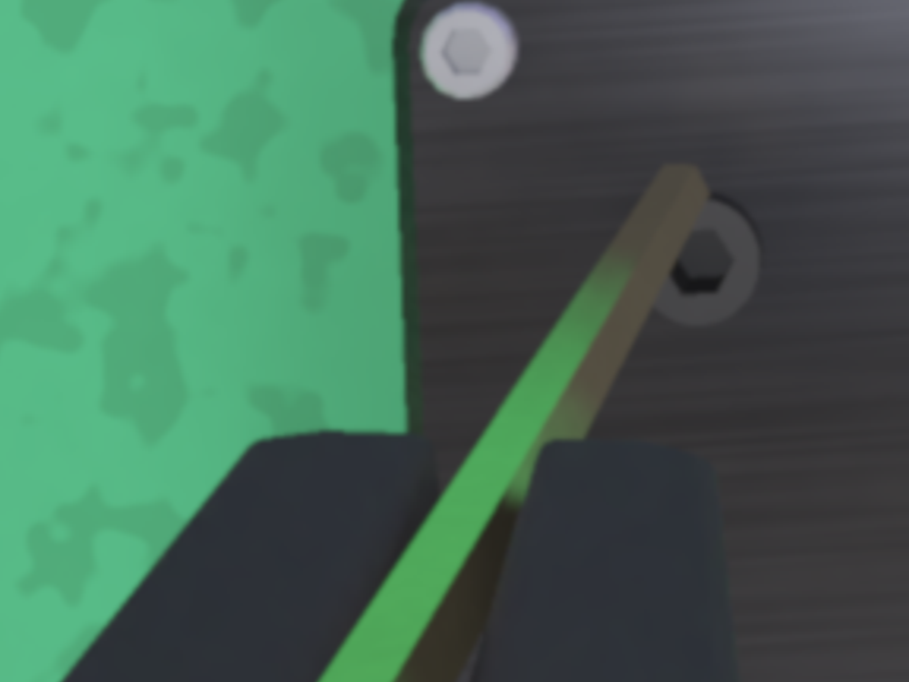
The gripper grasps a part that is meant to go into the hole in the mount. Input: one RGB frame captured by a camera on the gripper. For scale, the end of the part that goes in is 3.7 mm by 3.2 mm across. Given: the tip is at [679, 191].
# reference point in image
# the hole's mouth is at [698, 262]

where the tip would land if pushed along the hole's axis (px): [691, 170]
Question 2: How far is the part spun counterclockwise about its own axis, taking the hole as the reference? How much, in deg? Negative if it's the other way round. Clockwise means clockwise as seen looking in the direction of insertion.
-6
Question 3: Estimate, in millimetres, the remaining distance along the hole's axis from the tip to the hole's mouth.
Hard to tell when looking along the axis: probably 0 to 10 mm. A look from the side would settle it.
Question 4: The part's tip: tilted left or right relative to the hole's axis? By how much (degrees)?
0°
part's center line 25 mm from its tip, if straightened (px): [614, 302]
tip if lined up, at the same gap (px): [685, 288]
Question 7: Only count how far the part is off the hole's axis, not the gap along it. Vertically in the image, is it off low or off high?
High
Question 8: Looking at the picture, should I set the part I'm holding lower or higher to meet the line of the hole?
lower
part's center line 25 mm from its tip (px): [614, 302]
